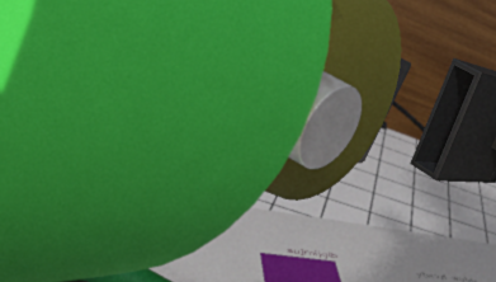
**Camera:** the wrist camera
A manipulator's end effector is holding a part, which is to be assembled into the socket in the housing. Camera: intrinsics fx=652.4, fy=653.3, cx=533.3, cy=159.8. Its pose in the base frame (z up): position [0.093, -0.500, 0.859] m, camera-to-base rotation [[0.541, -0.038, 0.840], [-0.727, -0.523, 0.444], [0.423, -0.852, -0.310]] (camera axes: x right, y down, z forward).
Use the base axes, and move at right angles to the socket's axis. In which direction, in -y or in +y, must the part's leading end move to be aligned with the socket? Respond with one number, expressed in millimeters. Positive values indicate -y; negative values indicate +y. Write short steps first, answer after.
Move down in the image ≈ -0.1 mm, along [-0.10, -0.38, -0.92]
Move away from the camera ≈ -2.5 mm, along [-0.04, 0.93, -0.37]
y: -0.1 × -0.38 + -2.5 × 0.93 = -2.3 mm
So: 2.3
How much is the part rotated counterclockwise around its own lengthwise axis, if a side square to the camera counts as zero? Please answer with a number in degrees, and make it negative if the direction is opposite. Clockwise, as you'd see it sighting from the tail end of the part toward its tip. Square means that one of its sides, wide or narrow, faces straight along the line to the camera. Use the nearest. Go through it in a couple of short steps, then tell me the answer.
Across its tip, its midline runs from (355,155) to (401,61)
Square to the camera, that would run from (364,159) to (392,57)
So it's rolled about 12° clockwise
So: -12
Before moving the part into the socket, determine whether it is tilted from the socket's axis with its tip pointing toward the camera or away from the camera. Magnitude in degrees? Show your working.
If it were straight, the part would be seen about 44° from end-on
It's seen about 27° from end-on
Its tail end leans 44 - 27 = 17° toward the camera, so its tip points away from the camera
So: away, 17°
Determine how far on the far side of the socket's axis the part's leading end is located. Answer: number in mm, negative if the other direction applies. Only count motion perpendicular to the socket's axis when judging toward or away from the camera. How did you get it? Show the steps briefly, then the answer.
Tip at (378,108), socket at (443,119)
Gap along the axis ≈ 17.2 mm
Pushed straight in, it lands at (434,118)
Its miss has a component of 9.2 px away from the camera
Scale that way ≈ 3.7 px/mm
Offset = 9.2 / 3.7 = 2.5 mm
So: 2.5
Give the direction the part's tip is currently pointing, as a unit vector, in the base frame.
[0.94, 0.25, -0.25]
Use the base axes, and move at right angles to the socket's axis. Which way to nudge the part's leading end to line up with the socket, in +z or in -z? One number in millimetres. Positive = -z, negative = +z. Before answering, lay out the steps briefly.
Move down in the image ≈ -0.1 mm, along [-0.10, -0.38, -0.92]
Move away from the camera ≈ -2.5 mm, along [-0.04, 0.93, -0.37]
z: -0.1 × -0.92 + -2.5 × -0.37 = 1.0 mm
So: -1.0
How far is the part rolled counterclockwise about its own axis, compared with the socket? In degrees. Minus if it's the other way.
0
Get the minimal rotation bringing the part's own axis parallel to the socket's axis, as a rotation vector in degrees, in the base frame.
[-1, -9, -14]
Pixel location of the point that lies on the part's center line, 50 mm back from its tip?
(186,55)
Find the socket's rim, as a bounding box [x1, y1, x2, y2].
[414, 65, 474, 173]
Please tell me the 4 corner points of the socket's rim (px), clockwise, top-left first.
(454,65), (474,75), (433,173), (414,161)
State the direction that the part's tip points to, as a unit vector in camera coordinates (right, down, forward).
[0.22, 0.05, 0.97]
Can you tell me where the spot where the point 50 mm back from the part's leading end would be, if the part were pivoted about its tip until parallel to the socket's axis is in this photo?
(99,61)
